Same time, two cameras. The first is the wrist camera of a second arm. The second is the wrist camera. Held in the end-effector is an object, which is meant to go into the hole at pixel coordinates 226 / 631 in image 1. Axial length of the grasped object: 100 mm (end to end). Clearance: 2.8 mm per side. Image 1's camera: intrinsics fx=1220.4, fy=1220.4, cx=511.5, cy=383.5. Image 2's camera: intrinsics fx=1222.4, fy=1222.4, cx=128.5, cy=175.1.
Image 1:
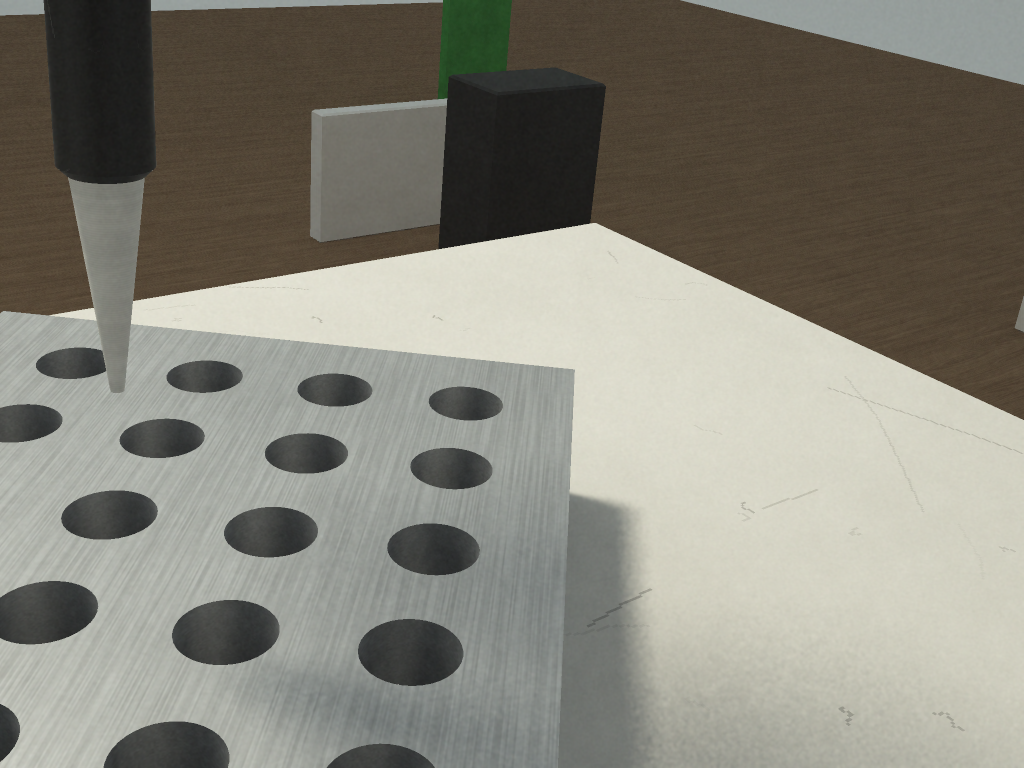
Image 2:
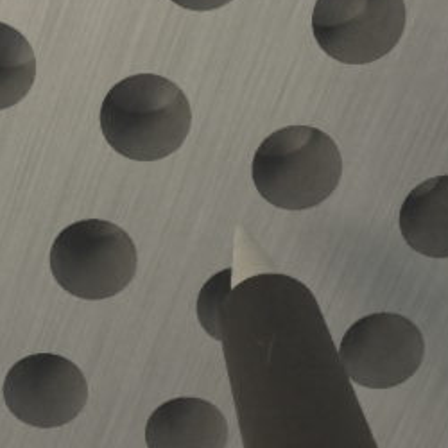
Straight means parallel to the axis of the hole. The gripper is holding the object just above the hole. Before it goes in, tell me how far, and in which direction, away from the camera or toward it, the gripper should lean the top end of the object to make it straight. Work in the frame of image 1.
1.9 degrees, toward the camera

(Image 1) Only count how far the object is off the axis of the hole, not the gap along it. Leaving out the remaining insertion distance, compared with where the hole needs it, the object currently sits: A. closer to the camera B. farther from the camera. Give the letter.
B

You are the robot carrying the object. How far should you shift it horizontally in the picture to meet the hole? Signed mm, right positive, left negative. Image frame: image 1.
+11.6 mm

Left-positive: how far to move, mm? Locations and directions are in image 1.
-11.6 mm

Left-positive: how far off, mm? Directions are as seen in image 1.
11.6 mm
